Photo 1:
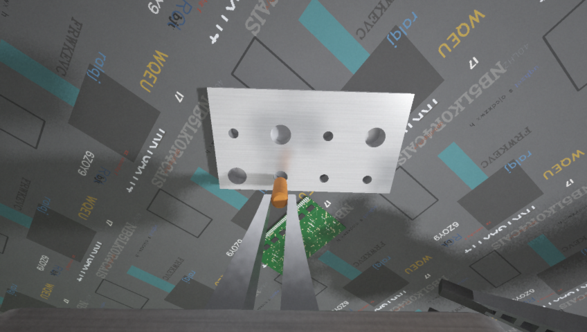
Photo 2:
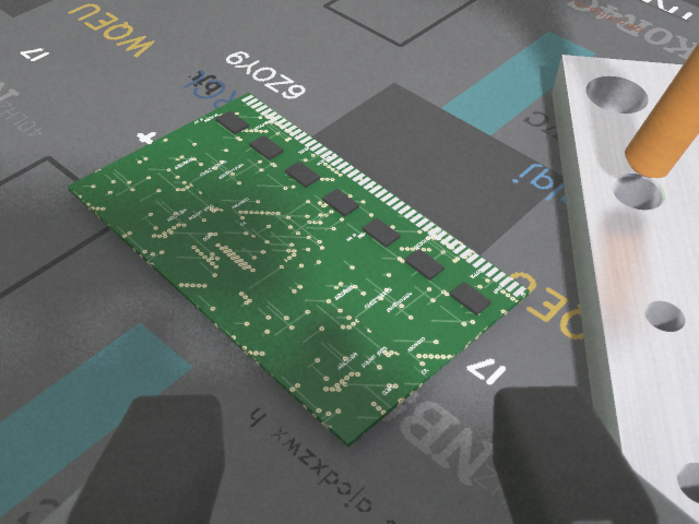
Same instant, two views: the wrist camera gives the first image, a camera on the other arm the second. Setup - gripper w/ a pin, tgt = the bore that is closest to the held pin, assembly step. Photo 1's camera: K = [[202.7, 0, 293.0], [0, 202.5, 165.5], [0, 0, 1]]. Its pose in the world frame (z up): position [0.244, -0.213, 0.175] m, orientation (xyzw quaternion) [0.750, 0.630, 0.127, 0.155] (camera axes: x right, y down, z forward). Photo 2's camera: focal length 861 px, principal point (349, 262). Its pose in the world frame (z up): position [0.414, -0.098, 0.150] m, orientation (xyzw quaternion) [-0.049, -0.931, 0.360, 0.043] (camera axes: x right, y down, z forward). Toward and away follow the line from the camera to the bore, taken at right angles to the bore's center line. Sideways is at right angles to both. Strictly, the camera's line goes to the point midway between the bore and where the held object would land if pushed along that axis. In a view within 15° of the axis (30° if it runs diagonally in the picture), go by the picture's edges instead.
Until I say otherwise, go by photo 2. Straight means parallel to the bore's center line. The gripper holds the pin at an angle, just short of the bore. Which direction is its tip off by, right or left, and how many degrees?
Left, 12 degrees
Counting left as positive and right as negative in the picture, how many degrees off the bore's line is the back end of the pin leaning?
-12°
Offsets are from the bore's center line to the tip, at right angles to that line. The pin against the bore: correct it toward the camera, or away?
away
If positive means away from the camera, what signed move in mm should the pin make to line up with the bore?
+0.8 mm
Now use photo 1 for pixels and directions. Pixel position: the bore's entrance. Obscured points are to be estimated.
(280, 177)
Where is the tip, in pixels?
(280, 182)
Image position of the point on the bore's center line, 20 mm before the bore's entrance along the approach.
(279, 188)
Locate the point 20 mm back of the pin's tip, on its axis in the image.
(280, 190)
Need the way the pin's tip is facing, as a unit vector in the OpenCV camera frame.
[-0.05, -0.20, 0.98]
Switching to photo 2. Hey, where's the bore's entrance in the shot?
(637, 191)
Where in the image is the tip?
(643, 165)
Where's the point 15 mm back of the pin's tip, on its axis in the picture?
(678, 117)
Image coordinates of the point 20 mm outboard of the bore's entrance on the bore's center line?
(664, 125)
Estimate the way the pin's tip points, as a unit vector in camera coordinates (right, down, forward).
[-0.24, 0.61, 0.76]
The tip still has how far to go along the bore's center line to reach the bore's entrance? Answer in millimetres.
8.5 mm
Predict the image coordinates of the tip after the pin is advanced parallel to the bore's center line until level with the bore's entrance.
(633, 191)
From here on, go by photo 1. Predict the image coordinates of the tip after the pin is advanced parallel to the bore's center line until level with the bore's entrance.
(281, 178)
